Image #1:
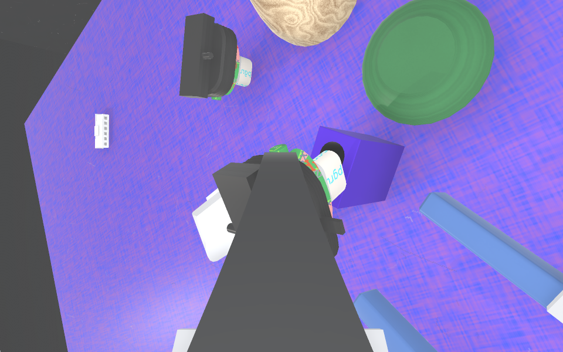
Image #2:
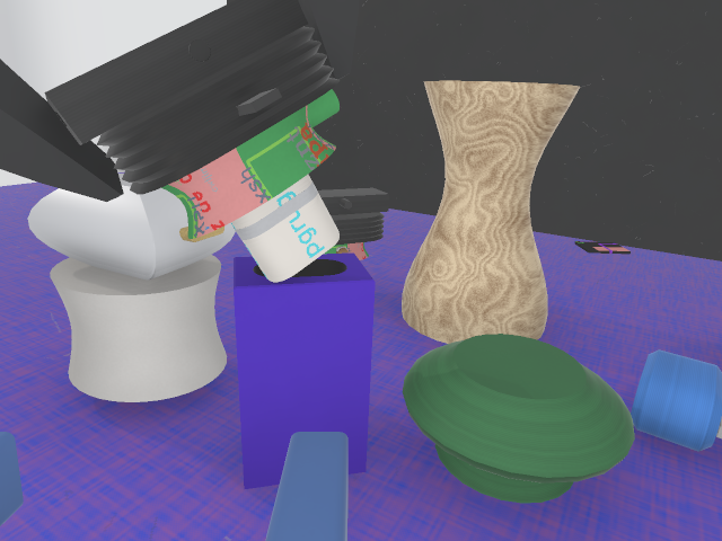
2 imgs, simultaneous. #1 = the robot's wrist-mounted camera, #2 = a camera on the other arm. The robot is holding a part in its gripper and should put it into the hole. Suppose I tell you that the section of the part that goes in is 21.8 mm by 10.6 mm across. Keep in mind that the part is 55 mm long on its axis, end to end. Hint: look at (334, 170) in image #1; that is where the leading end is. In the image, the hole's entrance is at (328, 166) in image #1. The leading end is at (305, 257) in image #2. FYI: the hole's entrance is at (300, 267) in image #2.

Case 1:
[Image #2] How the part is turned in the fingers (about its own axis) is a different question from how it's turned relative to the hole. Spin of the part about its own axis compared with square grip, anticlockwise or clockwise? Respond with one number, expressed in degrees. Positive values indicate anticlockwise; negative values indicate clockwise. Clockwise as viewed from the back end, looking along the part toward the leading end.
+22
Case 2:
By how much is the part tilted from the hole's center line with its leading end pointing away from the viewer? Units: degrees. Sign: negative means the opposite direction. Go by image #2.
+6
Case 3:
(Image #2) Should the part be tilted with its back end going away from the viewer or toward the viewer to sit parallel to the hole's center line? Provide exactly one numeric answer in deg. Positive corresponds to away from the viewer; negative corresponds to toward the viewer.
+6
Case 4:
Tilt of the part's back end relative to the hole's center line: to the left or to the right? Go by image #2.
Left
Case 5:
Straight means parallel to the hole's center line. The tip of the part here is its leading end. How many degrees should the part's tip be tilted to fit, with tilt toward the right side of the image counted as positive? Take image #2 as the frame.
-28°
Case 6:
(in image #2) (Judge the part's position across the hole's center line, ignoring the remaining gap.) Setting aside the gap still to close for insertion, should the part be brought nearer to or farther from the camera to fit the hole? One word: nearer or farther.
farther
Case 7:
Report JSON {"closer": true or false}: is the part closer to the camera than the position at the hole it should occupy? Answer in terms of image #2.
{"closer": true}
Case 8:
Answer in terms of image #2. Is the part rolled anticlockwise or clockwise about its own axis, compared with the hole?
Anticlockwise
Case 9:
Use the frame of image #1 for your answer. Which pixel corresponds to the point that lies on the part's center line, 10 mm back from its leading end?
(322, 180)
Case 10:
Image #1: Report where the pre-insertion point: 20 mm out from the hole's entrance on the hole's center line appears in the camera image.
(305, 166)
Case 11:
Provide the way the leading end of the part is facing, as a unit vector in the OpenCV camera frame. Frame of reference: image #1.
[0.64, -0.47, 0.61]
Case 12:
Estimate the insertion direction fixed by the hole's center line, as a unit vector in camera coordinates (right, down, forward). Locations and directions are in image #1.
[0.61, -0.02, 0.79]
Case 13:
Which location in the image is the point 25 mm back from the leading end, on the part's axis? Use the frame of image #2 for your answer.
(253, 169)
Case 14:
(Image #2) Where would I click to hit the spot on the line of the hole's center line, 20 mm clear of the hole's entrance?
(300, 193)
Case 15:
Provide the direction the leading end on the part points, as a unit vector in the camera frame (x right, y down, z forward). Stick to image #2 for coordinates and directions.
[0.42, 0.79, 0.44]
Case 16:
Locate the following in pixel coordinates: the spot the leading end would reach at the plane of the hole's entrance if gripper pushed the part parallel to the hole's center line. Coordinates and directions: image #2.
(305, 276)
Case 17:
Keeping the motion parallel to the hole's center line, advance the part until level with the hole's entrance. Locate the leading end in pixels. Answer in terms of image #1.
(339, 170)
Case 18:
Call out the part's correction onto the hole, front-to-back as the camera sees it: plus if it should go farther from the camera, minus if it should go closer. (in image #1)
+6.1 mm
